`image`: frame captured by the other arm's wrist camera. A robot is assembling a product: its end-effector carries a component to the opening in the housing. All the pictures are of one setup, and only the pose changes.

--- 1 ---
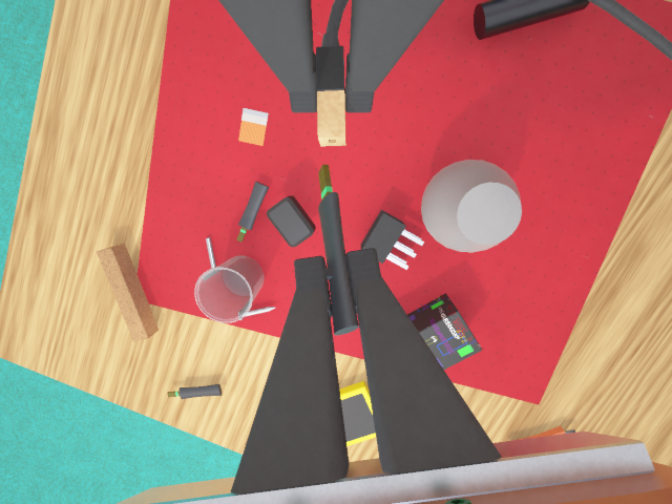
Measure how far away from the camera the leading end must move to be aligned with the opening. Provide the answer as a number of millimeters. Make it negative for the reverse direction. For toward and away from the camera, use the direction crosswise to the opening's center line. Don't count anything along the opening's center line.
-0.8
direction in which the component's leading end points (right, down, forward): [-0.12, -0.91, 0.40]
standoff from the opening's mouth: 8.8 mm

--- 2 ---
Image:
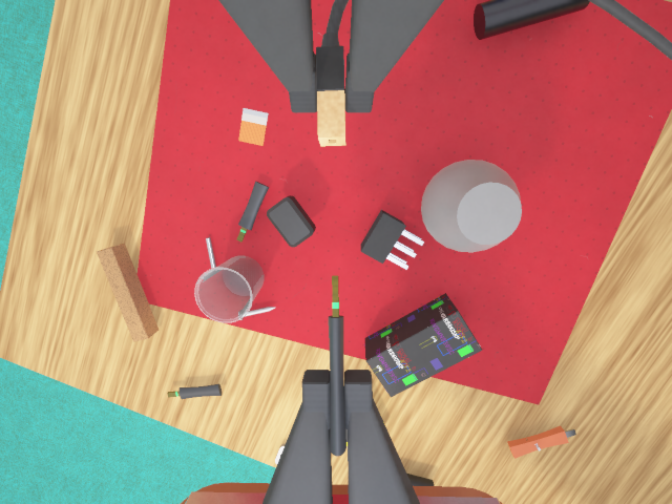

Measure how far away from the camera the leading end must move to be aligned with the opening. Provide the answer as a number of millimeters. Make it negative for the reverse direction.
0.1
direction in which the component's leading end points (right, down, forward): [-0.02, -0.99, 0.13]
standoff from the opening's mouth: 46.0 mm

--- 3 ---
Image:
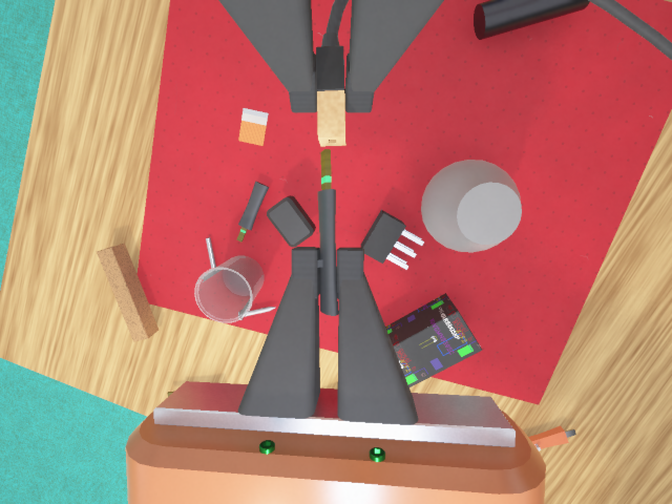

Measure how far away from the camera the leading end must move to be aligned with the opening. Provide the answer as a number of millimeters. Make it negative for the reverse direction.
-0.3
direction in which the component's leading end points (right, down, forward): [-0.02, -1.00, -0.04]
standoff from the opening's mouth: 2.9 mm
